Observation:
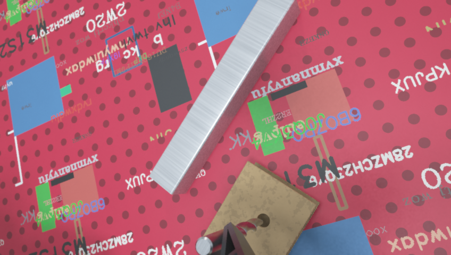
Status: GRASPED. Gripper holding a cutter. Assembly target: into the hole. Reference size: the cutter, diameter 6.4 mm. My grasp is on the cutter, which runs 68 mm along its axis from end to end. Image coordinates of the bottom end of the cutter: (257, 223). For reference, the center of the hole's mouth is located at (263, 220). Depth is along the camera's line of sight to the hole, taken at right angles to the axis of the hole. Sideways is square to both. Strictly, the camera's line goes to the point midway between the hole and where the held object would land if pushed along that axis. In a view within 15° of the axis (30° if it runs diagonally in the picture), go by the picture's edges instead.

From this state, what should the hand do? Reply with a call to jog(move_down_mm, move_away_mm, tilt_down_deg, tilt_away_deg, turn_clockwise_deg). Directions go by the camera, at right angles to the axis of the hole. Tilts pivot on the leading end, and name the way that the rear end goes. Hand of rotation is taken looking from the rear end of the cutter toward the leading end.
jog(-0.1, -0.3, 0, 0, 0)
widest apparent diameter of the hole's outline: 14 px
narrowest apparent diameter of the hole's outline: 13 px
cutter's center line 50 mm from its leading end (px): (222, 238)
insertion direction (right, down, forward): [0.35, 0.13, 0.93]
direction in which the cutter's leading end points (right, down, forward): [0.35, 0.13, 0.93]
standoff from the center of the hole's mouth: 10.6 mm
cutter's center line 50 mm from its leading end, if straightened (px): (222, 238)
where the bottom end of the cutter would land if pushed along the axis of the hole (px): (262, 220)
